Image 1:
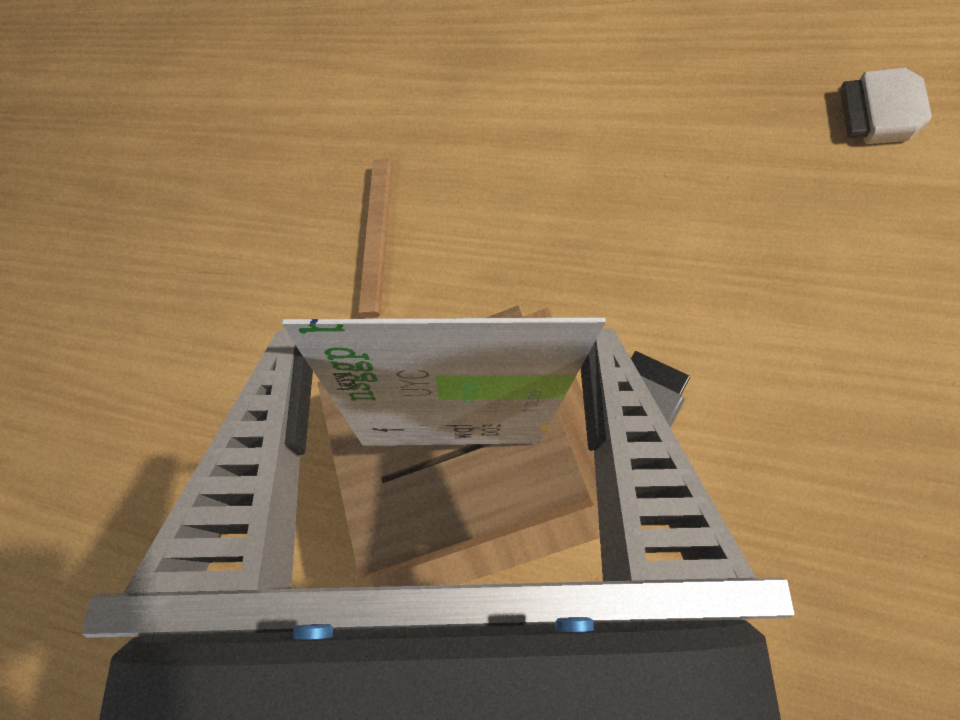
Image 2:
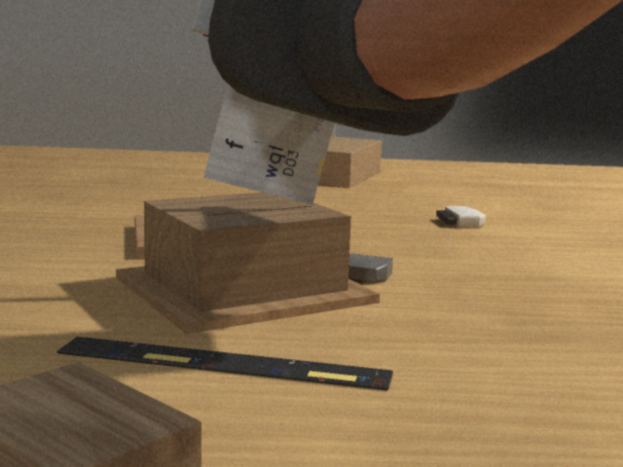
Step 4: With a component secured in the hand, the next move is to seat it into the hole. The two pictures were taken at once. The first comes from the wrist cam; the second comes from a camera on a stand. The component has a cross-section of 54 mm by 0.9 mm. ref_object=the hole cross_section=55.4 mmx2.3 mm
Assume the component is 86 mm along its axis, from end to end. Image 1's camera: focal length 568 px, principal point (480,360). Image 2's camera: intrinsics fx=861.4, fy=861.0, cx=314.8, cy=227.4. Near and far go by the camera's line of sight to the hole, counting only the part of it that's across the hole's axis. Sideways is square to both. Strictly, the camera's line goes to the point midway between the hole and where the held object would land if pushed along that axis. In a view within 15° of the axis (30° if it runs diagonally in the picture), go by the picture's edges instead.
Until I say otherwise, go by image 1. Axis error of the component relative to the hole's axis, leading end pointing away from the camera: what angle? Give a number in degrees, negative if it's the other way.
+10
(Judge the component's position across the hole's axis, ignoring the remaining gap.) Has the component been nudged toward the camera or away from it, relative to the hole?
Away from it
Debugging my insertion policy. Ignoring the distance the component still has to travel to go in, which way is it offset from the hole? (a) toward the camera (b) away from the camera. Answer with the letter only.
b
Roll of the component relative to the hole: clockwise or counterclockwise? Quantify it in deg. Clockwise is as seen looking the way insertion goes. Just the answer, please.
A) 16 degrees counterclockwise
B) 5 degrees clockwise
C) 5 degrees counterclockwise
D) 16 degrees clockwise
D
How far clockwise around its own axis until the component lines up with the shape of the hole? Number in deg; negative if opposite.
-16
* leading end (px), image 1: (451,443)
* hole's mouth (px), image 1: (460,452)
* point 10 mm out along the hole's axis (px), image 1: (452,447)
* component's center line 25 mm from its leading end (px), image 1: (450,420)
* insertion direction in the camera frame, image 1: [0.21, 0.30, 0.93]
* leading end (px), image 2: (259,191)
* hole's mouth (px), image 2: (260,210)
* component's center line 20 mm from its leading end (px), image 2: (269,150)
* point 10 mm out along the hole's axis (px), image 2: (260,189)
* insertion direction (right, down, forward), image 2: [-0.04, 0.97, 0.23]
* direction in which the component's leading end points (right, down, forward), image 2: [-0.26, 0.96, 0.09]
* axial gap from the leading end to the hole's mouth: 9 mm
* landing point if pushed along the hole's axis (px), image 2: (258,210)
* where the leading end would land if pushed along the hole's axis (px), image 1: (458,447)
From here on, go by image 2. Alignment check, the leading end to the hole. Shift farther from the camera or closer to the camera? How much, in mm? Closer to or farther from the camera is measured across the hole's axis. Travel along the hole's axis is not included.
1 mm closer
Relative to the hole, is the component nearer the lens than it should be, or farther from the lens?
Farther
